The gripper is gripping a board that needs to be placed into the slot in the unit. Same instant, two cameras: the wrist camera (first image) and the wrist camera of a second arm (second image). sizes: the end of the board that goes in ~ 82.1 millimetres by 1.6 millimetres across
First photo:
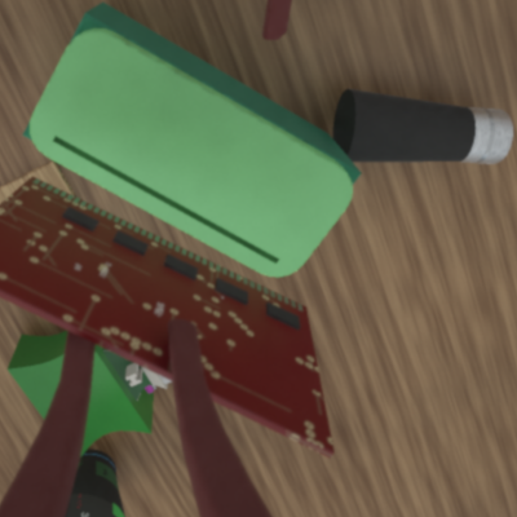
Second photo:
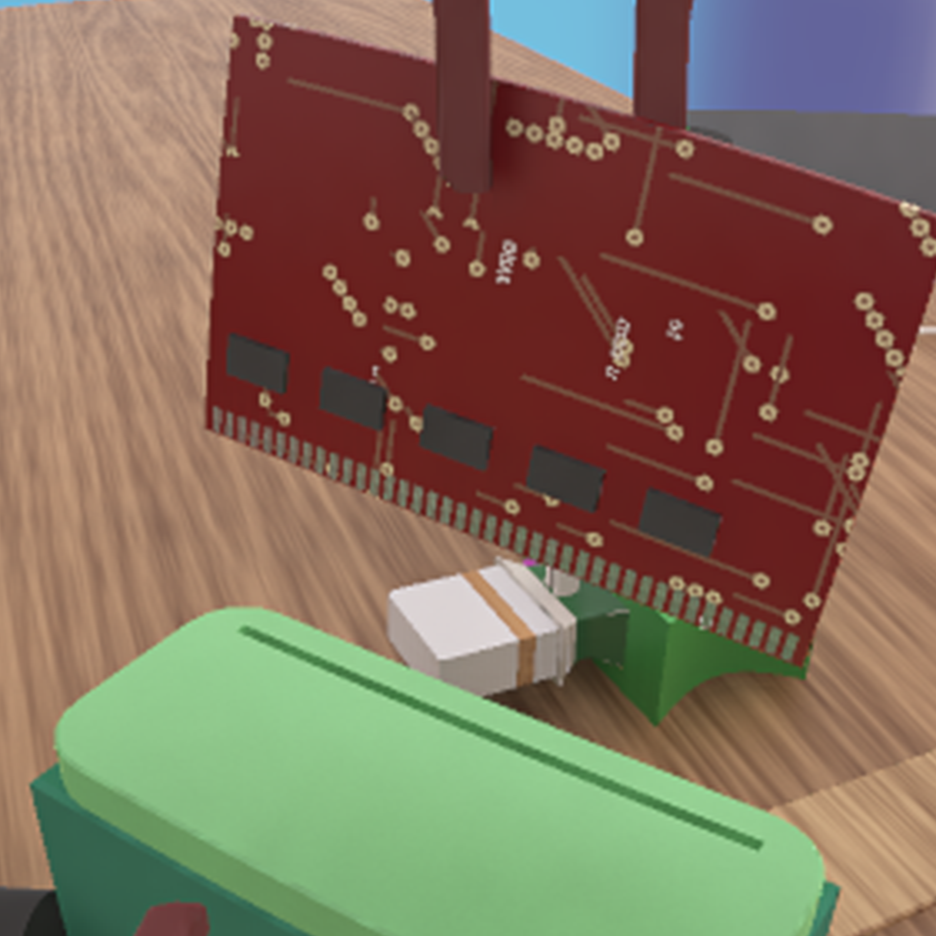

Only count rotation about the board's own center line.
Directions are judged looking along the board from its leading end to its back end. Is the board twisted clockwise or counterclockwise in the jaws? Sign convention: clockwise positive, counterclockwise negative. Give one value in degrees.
-23
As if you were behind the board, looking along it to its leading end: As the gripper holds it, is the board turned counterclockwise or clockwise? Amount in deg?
23° clockwise
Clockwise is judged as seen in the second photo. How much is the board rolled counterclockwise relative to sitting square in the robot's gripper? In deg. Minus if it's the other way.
-23
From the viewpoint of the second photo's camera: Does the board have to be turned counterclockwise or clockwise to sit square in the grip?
counterclockwise
